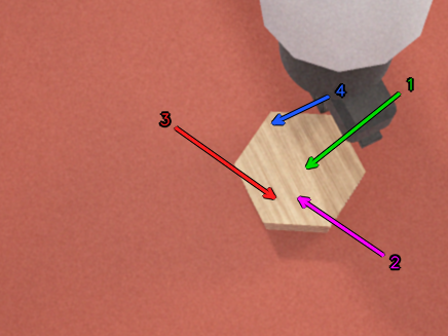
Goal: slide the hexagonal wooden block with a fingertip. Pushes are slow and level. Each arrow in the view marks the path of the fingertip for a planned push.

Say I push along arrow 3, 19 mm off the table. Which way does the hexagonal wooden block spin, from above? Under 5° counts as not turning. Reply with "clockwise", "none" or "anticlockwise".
anticlockwise
